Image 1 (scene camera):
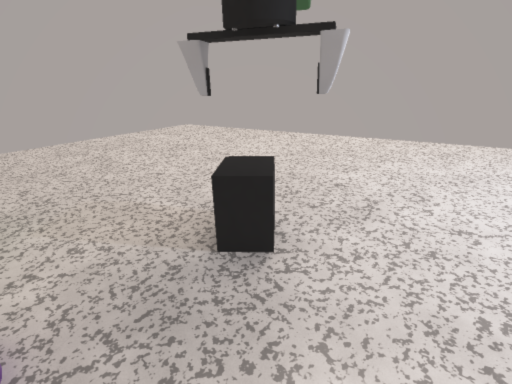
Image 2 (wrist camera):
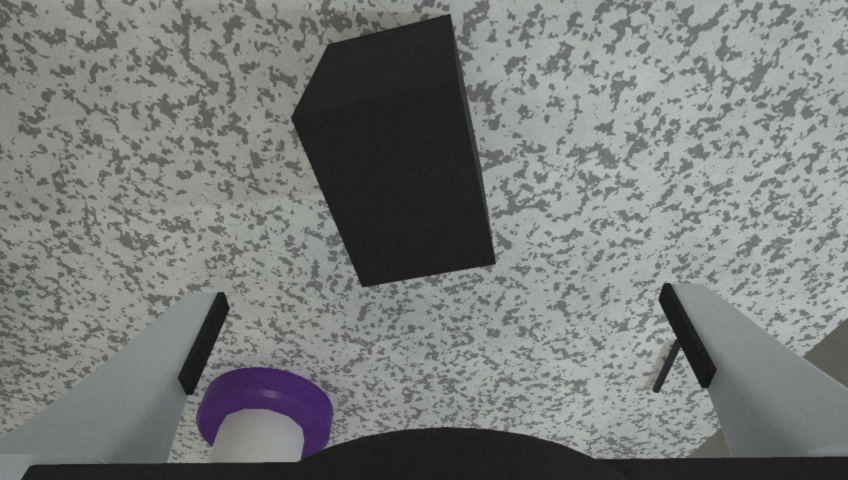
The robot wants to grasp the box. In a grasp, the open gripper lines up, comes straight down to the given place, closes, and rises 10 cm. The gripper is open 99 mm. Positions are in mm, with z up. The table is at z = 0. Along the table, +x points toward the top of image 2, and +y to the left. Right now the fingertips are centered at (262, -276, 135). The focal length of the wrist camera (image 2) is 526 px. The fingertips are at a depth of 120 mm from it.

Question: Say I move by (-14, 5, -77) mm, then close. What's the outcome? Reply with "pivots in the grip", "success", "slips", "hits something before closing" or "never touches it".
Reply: success

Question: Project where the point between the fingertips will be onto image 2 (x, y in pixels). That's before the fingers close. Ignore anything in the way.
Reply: (423, 175)
